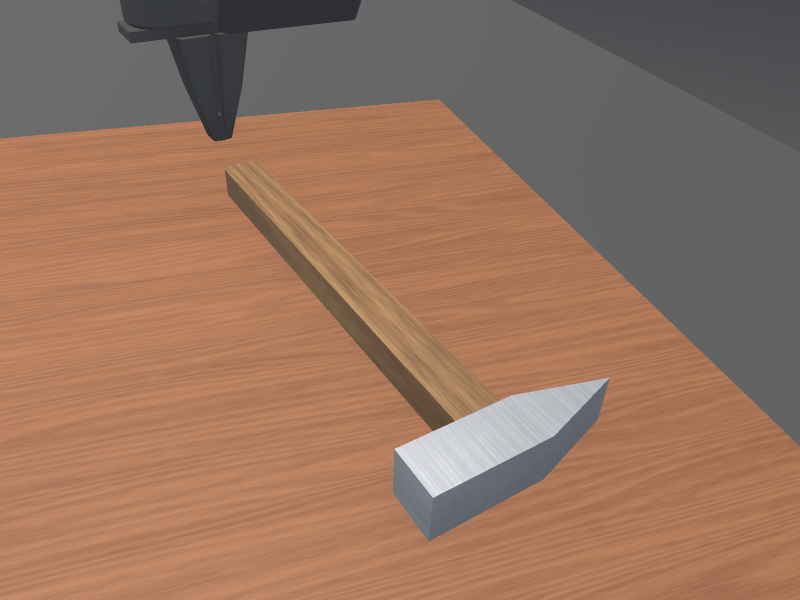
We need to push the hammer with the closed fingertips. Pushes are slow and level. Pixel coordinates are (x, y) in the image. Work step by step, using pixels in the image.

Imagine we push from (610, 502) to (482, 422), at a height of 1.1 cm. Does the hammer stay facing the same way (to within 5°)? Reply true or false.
Center of mass: (463, 416)
Looking along the push, its line passes 0.1 cm right of the center of mass.
That leaves almost no lever to turn it.
Answer: true
